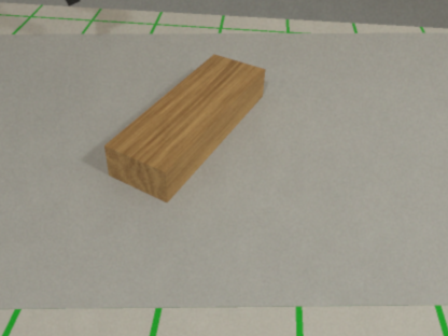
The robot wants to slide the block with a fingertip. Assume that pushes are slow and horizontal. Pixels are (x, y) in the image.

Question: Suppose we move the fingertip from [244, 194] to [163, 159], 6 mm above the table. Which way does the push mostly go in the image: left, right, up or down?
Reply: left

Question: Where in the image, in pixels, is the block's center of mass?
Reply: [194, 117]

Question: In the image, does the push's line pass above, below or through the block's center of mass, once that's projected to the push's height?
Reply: Below it

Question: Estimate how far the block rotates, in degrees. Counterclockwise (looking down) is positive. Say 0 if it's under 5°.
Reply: -23
